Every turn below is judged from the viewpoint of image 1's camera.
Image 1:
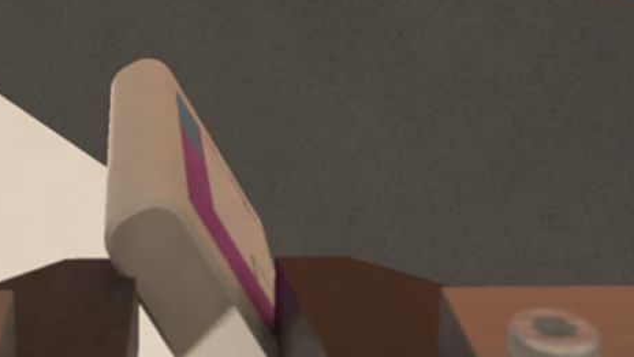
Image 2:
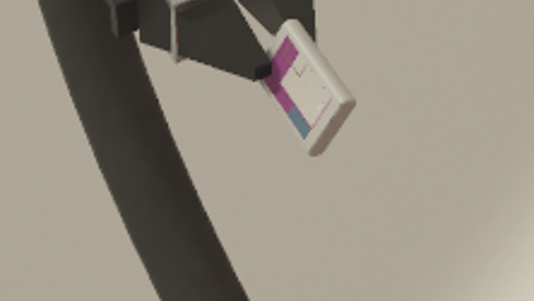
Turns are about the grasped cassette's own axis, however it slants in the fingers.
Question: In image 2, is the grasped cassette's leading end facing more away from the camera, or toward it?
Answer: Toward
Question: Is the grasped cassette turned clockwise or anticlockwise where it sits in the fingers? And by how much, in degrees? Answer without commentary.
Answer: Anticlockwise, 29°
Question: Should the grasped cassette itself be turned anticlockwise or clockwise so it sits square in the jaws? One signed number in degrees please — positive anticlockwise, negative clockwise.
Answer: -29
